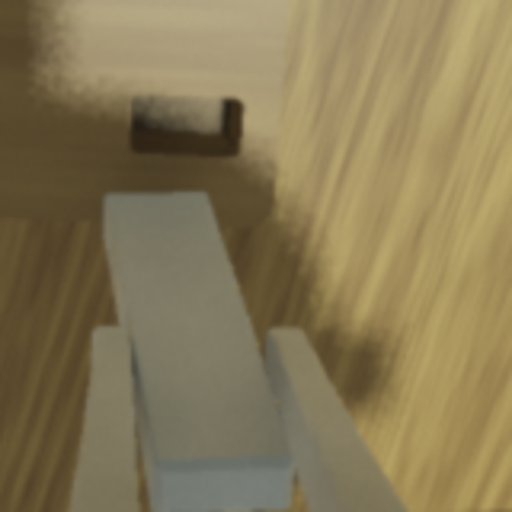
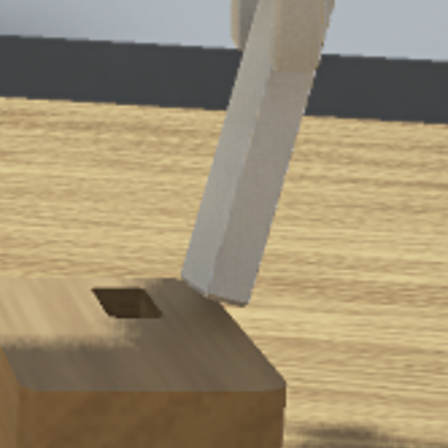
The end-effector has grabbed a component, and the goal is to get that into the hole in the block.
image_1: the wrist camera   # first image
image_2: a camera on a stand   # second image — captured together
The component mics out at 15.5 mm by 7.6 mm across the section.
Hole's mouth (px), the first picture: x=186, y=125
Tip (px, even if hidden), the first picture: x=154, y=212
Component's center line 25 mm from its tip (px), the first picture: x=176, y=298
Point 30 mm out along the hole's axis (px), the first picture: x=199, y=163
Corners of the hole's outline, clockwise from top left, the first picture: x=132, y=93, x=244, y=98, x=241, y=157, x=129, y=152
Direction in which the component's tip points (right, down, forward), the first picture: [-0.08, -0.45, 0.89]
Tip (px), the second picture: x=212, y=294
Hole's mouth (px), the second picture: x=126, y=302
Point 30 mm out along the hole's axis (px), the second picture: x=136, y=121
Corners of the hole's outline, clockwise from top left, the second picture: x=89, y=287, x=143, y=287, x=165, y=317, x=109, y=317
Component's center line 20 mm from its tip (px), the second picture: x=246, y=175
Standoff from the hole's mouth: 2.5 mm
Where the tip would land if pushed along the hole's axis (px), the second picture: x=211, y=310
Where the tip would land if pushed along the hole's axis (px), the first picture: x=154, y=208

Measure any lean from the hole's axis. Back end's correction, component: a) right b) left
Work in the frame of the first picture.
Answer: b

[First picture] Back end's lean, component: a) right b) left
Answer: a

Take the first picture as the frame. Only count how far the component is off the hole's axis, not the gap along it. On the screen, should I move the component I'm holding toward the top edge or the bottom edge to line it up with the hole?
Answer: top

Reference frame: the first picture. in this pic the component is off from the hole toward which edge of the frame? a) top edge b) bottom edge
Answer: b

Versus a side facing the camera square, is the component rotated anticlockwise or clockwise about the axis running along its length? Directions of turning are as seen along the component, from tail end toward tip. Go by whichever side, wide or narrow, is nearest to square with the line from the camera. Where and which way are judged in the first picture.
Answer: Clockwise

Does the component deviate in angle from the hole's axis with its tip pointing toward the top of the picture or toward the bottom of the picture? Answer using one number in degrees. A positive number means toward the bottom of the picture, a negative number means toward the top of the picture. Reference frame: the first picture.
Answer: -15

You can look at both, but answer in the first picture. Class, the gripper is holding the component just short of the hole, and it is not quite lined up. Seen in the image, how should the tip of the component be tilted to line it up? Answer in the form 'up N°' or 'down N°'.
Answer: down 15°

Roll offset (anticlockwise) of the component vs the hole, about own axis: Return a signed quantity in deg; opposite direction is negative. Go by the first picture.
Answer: 2

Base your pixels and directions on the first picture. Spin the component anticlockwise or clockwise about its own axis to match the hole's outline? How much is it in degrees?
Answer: 2° clockwise

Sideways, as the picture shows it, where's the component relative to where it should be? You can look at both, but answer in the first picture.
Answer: Too far left

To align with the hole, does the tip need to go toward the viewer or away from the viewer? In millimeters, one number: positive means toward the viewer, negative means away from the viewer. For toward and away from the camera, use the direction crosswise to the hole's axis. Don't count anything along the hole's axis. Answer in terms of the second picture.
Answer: -1.1

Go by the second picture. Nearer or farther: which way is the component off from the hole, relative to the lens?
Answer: Nearer

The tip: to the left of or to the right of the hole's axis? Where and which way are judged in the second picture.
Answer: Right

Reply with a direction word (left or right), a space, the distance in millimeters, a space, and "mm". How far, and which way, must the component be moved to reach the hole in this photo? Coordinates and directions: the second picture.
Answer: left 13.7 mm
